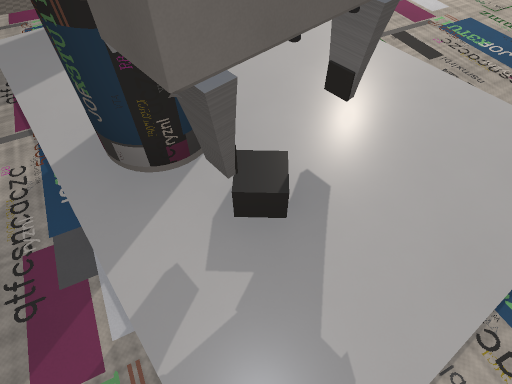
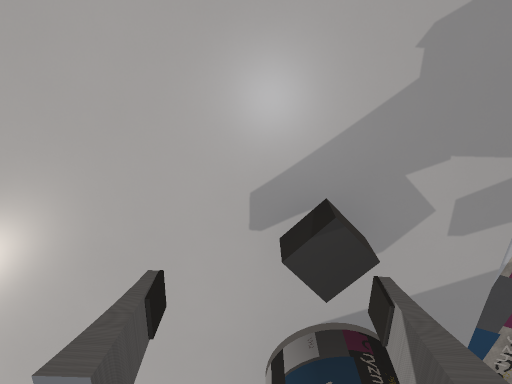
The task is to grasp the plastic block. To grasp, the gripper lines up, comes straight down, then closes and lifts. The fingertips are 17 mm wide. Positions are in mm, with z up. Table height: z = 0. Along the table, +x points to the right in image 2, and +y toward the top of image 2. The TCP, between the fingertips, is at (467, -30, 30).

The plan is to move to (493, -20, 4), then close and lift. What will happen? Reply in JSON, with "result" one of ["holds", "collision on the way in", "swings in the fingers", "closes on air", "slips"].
{"result": "holds"}

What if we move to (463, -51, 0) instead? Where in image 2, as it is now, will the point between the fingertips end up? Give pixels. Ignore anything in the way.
(259, 289)
